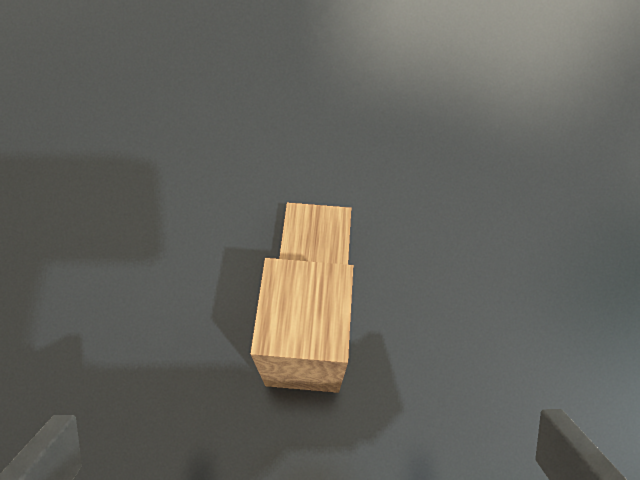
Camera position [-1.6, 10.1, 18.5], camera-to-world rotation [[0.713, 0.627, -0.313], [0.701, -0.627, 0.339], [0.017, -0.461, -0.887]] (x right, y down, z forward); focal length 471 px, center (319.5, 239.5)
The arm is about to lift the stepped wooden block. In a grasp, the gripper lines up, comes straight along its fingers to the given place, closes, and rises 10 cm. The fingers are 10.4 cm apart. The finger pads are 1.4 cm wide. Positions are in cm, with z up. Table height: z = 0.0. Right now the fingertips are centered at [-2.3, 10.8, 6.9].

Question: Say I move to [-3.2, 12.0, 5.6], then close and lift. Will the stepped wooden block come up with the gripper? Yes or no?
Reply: No

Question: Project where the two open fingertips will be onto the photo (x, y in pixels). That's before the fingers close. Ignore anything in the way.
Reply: [120, 383] and [510, 379]

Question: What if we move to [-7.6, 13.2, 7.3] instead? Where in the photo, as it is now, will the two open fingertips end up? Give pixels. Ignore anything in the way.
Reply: [43, 221] and [425, 219]

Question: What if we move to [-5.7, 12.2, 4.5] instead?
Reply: [91, 327] and [431, 324]
